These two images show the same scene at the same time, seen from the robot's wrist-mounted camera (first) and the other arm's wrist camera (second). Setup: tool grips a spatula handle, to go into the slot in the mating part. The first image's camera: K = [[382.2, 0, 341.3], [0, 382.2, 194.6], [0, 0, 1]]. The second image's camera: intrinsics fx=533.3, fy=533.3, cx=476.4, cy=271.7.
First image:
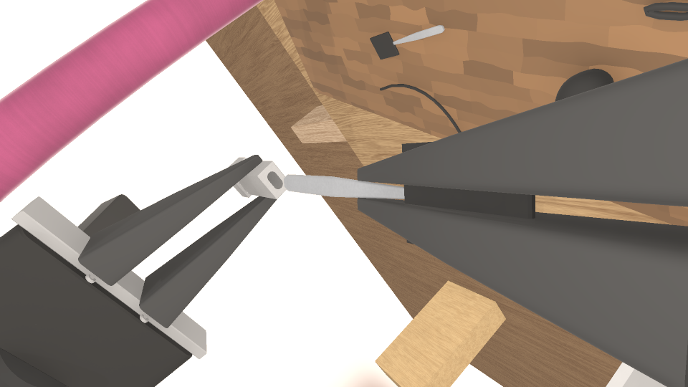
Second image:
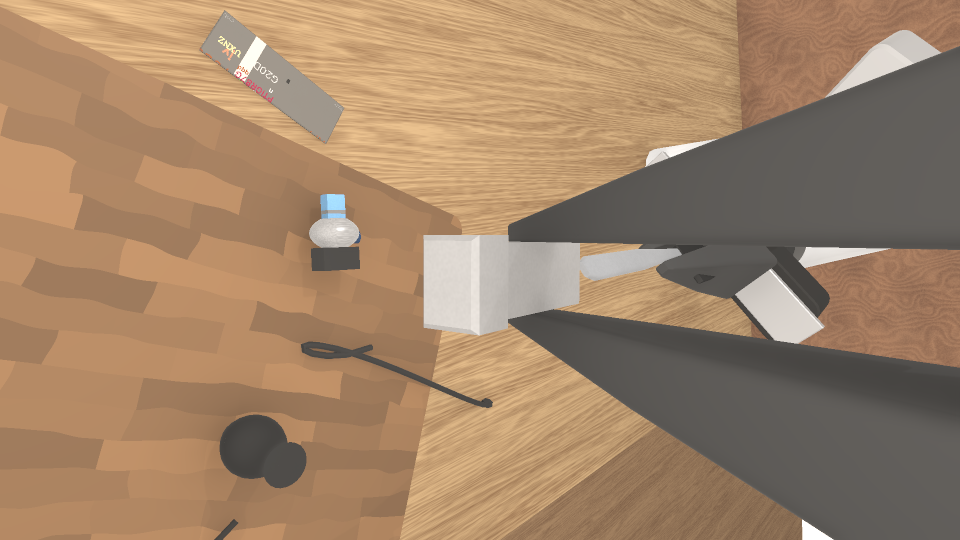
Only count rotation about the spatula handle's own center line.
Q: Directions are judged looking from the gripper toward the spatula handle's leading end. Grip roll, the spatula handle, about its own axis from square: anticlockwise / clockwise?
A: anticlockwise
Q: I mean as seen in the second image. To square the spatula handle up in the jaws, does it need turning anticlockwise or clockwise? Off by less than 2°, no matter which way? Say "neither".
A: anticlockwise
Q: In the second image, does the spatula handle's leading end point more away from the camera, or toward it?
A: toward
